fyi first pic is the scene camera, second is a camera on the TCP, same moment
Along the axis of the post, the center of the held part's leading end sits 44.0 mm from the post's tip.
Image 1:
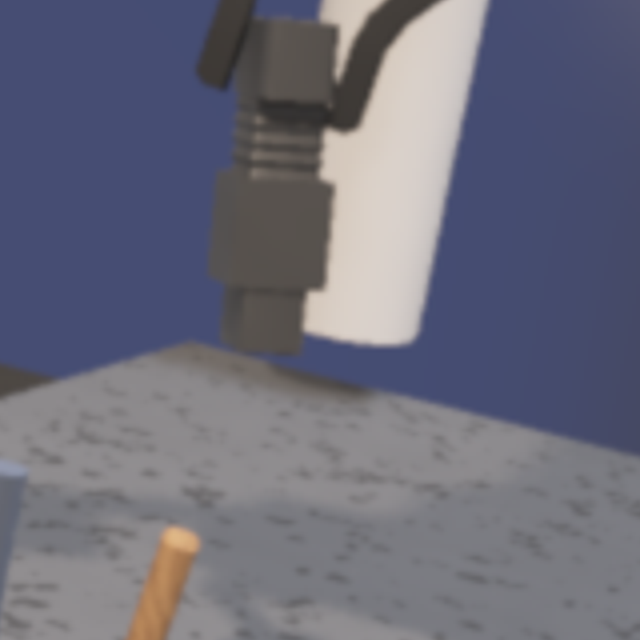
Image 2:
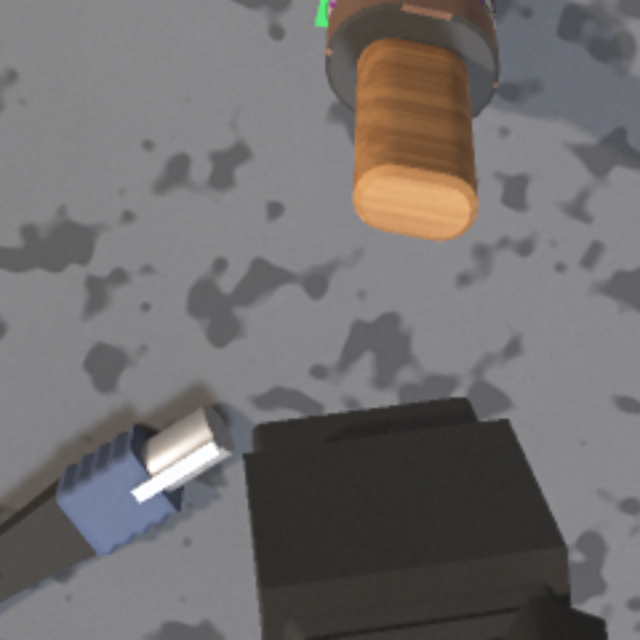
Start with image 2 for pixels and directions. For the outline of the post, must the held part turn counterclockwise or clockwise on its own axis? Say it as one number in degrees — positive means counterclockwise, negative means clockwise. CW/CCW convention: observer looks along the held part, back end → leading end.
-17
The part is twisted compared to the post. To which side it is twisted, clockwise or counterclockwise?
Counterclockwise
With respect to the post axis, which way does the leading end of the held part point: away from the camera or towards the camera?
away
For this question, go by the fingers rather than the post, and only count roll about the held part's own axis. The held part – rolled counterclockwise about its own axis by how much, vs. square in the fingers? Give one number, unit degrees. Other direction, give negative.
+28
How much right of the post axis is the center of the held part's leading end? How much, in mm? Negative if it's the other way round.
-5
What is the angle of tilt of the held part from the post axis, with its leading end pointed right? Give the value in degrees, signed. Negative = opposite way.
-7
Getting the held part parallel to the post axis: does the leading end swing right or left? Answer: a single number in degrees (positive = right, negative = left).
+7
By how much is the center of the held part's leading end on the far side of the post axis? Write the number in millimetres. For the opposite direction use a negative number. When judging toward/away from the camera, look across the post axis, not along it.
+1
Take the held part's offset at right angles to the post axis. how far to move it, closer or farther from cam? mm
closer, 1 mm
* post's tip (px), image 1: (181, 536)
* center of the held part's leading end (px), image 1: (259, 349)
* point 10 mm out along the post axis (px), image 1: (197, 493)
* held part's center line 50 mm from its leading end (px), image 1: (281, 105)
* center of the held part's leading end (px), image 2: (367, 483)
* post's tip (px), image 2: (415, 207)
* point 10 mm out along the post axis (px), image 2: (417, 257)
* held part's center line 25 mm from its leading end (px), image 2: (406, 628)
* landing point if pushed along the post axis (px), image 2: (371, 219)
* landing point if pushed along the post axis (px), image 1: (191, 545)
